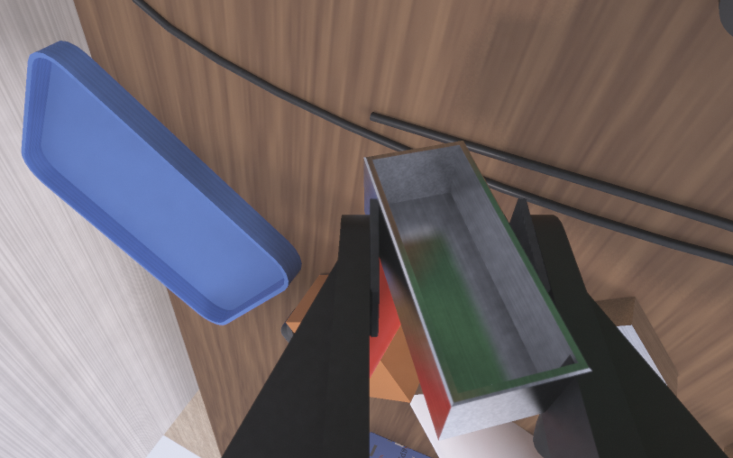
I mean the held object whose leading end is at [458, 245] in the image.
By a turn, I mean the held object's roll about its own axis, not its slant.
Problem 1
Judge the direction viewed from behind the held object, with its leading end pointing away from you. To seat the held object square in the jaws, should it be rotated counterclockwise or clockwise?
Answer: Counterclockwise

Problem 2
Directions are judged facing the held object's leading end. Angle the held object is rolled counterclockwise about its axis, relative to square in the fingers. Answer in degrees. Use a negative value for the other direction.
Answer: 14

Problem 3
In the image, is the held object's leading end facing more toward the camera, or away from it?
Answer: Toward
